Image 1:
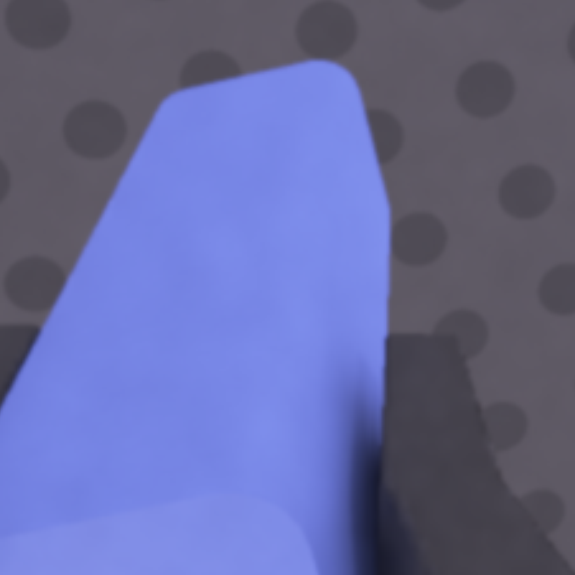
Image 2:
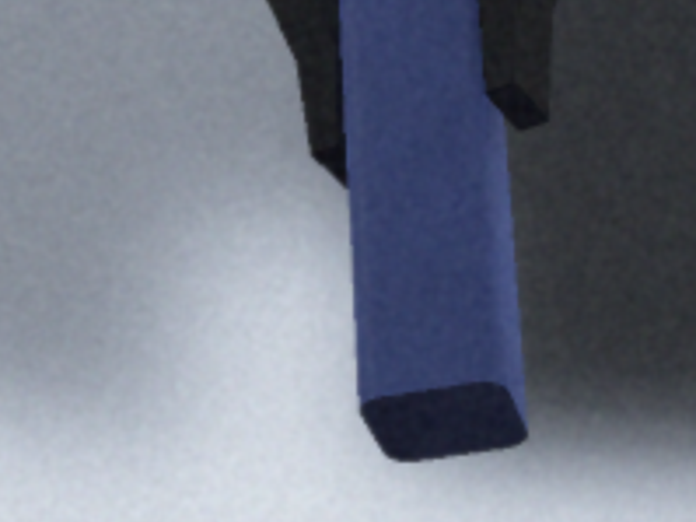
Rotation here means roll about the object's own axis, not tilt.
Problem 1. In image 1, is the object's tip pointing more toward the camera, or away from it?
away
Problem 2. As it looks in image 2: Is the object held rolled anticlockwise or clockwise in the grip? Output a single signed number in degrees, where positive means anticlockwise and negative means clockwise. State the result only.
-14.7
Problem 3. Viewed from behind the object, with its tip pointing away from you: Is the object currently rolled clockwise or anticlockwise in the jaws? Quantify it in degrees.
anticlockwise, 14.7°
